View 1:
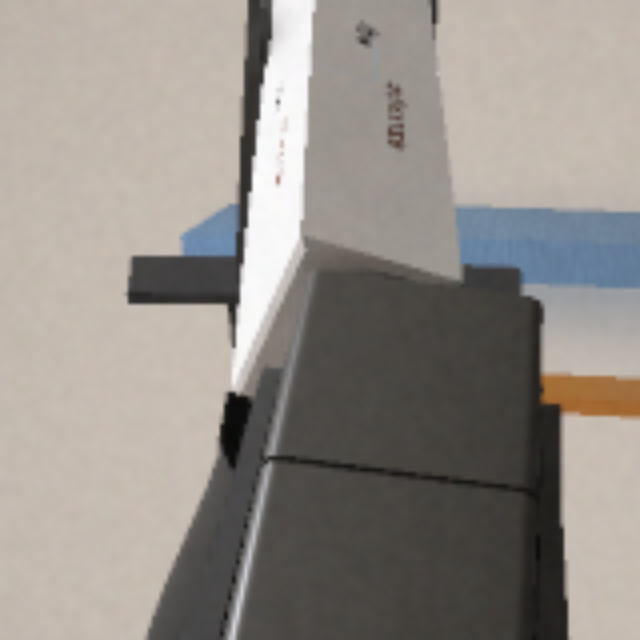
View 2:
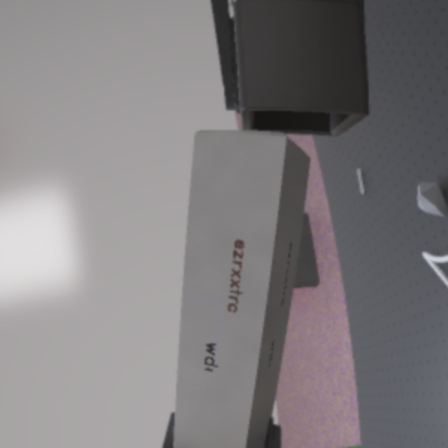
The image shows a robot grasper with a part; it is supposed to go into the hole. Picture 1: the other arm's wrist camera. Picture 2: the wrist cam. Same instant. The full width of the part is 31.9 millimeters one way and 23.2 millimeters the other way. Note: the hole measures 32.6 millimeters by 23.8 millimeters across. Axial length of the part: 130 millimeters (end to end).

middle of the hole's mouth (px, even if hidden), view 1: (412, 384)
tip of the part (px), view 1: (341, 344)
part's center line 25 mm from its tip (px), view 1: (341, 232)
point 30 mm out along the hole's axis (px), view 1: (430, 244)
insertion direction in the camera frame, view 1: [-0.10, 0.76, -0.64]
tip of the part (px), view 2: (258, 141)
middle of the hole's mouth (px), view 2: (297, 124)
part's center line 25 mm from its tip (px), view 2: (249, 226)
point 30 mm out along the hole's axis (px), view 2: (300, 226)
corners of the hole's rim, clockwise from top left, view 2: (254, 111), (354, 115), (330, 135), (253, 133)
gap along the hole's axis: 5.1 mm
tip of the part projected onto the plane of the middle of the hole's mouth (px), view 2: (258, 124)
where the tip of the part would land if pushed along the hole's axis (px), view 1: (335, 370)
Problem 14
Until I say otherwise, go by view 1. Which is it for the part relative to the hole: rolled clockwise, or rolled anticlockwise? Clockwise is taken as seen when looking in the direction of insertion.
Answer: anticlockwise
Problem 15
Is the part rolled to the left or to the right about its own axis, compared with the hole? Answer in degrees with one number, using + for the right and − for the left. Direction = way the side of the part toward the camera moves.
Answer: +18
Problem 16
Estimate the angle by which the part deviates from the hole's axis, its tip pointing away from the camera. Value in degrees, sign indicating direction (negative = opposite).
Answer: -1
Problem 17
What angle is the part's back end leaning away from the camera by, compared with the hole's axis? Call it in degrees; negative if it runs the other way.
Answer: +1
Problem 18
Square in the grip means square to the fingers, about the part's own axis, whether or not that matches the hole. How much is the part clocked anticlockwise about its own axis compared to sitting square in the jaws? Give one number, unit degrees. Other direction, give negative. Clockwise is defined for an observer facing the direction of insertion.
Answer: +18
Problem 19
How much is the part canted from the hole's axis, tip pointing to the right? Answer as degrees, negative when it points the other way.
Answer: +8
